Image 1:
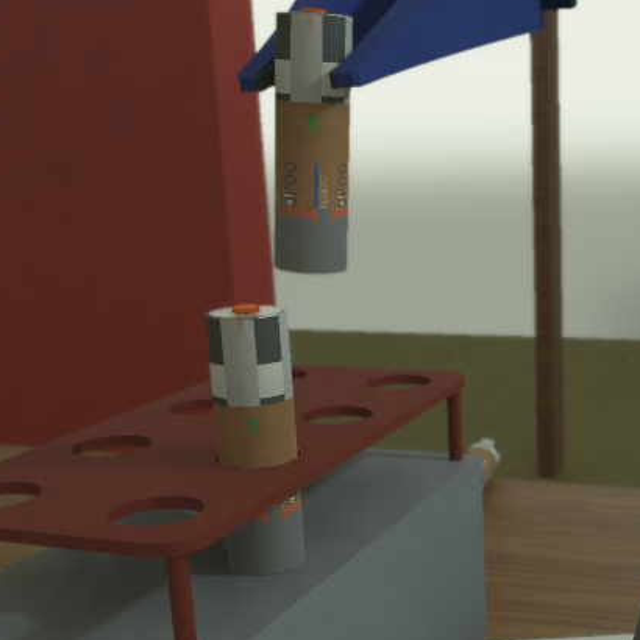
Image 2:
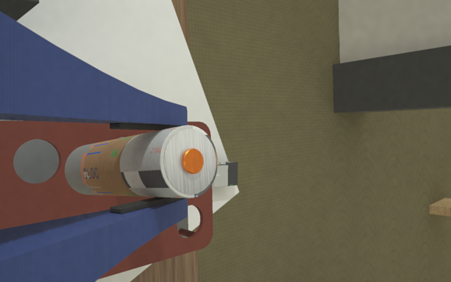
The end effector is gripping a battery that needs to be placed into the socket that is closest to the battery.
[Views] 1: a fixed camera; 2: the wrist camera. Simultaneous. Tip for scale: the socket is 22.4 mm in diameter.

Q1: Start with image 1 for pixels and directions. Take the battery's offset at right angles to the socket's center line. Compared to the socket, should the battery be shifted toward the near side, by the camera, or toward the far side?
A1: Toward the far side, 5 mm.

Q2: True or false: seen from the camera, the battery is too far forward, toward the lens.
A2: True

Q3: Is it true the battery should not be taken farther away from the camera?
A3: No

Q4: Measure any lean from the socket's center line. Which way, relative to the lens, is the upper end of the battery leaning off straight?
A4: Toward the lens

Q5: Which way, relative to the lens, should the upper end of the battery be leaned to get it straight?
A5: Away from the lens

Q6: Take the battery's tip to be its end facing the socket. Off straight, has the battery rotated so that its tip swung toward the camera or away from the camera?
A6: Away from the camera

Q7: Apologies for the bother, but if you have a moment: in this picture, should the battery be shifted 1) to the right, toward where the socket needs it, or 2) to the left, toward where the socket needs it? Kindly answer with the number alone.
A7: 1

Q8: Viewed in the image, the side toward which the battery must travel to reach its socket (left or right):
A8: Right

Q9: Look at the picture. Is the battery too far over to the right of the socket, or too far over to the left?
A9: left

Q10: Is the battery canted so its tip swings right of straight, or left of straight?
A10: Left

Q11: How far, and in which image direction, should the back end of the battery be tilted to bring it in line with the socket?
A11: 5° to the left
